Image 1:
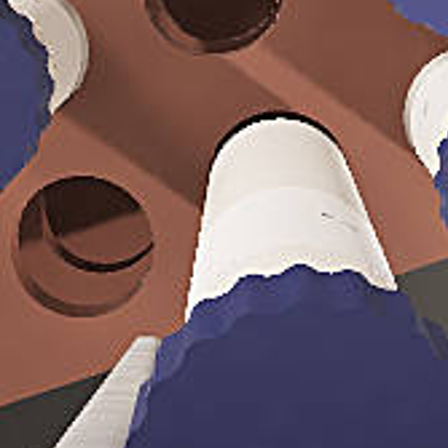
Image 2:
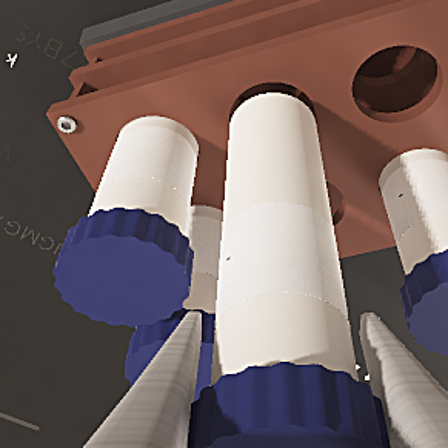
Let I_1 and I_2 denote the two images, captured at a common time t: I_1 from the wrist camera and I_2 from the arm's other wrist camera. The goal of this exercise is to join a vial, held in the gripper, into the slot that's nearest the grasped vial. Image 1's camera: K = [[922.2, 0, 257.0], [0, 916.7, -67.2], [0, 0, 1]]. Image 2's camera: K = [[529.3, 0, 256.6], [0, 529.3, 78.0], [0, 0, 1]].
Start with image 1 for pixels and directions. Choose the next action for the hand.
It's lined up and straight, so guide it straight in.
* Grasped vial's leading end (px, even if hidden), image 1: [279, 188]
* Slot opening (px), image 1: [279, 181]
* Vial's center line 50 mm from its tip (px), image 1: [290, 282]
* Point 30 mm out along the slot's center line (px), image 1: [284, 228]
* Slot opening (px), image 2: [272, 119]
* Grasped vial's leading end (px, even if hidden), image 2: [272, 127]
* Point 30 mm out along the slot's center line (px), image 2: [275, 177]
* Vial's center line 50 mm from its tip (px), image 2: [278, 243]
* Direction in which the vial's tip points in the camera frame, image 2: [0.00, -0.50, 0.86]
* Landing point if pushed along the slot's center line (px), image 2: [272, 119]
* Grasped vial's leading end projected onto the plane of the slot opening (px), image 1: [279, 181]
